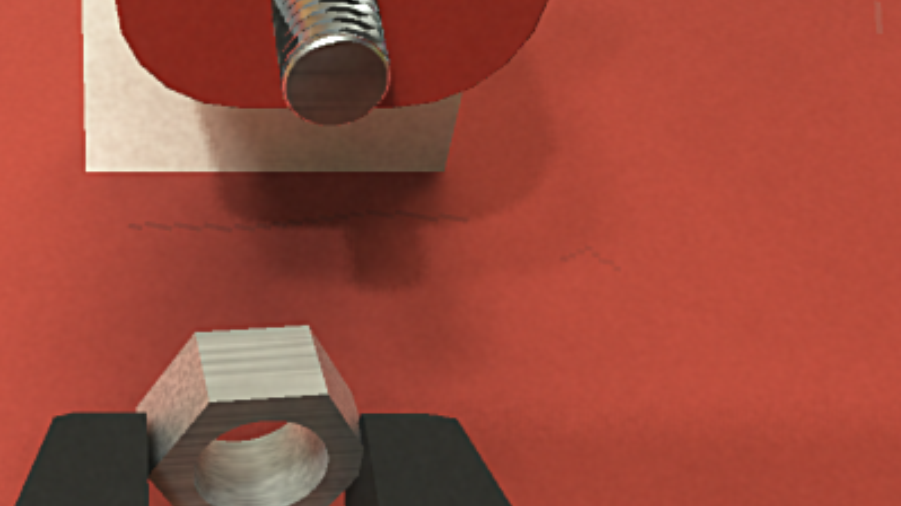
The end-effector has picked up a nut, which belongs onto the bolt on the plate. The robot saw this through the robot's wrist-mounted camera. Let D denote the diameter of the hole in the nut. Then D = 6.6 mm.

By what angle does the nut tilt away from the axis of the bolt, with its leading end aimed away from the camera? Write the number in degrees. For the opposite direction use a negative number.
4

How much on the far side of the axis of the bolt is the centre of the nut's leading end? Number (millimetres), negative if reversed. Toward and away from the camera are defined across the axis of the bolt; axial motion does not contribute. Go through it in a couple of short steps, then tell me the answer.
Leading end at (243, 396), bolt at (336, 84)
Gap along the axis ≈ 15.6 mm
Pushed straight on, it lands at (228, 192)
Its miss has a component of 92.0 px away from the camera
Scale that way ≈ 14.27 px/mm
Offset = 92.0 / 14.27 = 6.4 mm
Final answer: 6.4

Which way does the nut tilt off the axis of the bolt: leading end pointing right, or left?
Left
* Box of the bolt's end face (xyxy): [282, 37, 390, 127]
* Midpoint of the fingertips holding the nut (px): (248, 448)
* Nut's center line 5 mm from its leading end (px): (260, 467)
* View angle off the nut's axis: 45°
